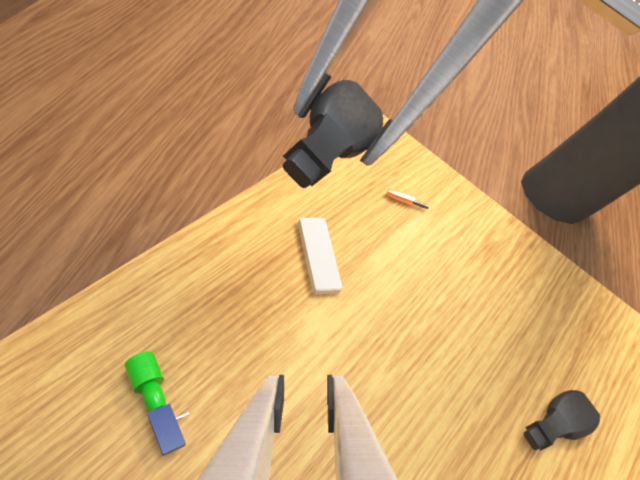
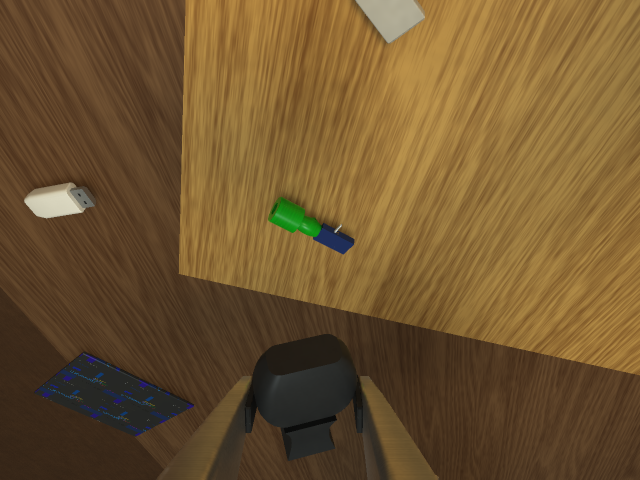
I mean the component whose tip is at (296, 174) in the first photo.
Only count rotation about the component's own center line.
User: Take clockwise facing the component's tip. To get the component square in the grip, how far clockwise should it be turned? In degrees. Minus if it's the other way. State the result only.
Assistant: -15
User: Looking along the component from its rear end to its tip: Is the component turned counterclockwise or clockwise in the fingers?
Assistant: counterclockwise
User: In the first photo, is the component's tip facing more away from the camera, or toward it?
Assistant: toward
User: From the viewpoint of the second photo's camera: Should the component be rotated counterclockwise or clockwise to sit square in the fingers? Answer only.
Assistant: clockwise
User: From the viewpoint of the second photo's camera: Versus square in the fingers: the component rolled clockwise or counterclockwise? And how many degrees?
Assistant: counterclockwise, 15 degrees
